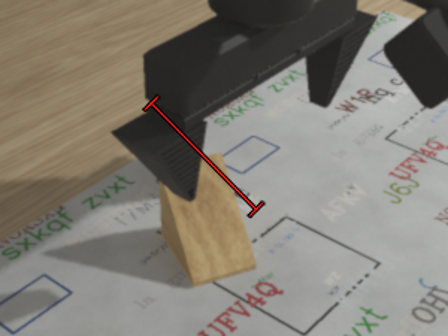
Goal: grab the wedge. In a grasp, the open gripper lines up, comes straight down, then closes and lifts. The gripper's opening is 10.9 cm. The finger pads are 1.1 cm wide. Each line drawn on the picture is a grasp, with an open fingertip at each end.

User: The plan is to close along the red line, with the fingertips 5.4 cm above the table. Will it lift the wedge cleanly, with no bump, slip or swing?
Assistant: No
